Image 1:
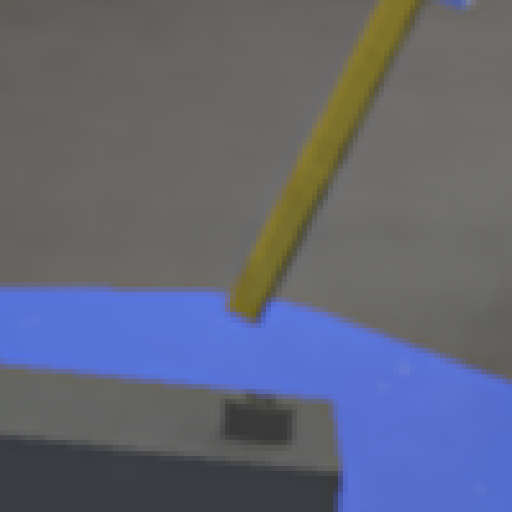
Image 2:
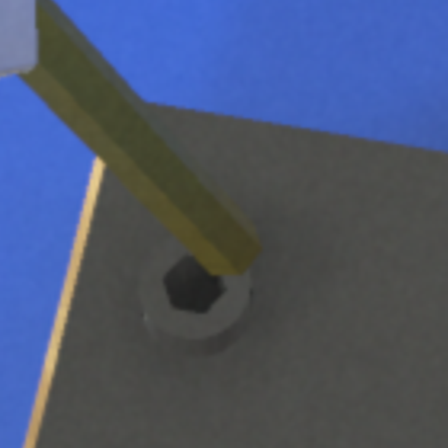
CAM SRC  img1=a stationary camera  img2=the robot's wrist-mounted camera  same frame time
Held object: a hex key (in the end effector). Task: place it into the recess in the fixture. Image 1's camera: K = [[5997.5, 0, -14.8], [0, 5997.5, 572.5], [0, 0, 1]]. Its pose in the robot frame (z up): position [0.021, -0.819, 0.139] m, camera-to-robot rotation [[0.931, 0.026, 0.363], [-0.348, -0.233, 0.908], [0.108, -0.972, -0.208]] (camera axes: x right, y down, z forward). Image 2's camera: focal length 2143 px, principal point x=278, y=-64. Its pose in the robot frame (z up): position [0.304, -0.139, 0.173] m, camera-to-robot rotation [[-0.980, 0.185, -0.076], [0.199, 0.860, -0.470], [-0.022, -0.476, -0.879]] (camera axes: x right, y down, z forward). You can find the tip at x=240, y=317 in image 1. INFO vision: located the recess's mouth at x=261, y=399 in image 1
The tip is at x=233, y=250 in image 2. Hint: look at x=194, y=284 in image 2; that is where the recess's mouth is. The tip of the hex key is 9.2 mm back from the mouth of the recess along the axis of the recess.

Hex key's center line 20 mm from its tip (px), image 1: x=319, y=164
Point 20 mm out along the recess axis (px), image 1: x=281, y=229
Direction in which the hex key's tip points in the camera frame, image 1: [-0.44, 0.87, 0.21]
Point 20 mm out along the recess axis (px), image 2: x=177, y=185
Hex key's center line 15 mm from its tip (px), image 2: x=150, y=160
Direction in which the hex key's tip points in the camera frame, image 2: [0.35, 0.51, 0.78]
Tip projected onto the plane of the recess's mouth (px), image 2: x=238, y=292
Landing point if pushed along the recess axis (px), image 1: x=231, y=396
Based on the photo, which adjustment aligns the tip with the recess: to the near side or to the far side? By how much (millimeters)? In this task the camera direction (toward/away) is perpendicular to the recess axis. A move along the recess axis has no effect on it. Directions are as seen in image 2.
Far side, 1 mm
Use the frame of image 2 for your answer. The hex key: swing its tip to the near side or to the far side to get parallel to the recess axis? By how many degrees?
Far side, 7°
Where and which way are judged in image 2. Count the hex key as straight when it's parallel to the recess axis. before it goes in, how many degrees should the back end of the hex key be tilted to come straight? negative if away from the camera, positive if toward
+7°
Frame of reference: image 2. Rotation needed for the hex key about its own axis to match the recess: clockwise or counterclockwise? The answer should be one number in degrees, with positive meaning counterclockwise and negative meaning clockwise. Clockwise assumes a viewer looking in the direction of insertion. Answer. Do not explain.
0
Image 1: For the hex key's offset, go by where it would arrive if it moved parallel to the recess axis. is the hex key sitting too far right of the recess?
no
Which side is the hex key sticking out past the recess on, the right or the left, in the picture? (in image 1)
left
